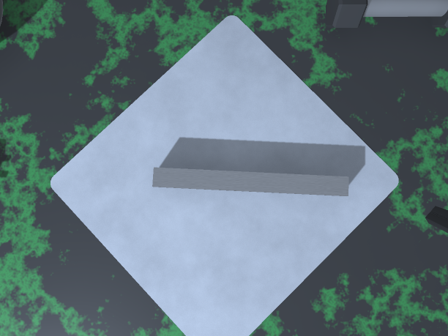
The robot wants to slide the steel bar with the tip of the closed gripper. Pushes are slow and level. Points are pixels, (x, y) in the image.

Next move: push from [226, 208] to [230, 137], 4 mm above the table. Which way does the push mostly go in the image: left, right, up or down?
up

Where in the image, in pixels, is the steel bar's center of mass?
[249, 182]

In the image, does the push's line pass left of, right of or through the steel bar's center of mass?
Left of it

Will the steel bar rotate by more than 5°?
Yes
